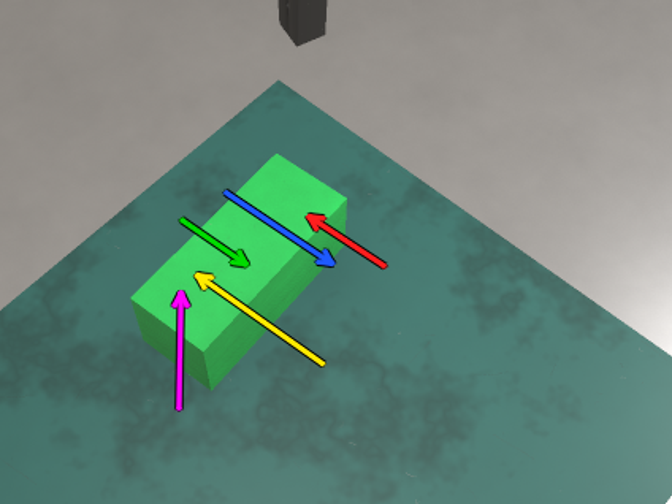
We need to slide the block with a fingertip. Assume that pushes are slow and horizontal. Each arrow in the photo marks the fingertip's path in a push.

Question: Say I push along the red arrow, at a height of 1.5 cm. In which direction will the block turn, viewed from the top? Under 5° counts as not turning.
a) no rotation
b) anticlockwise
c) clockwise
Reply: b
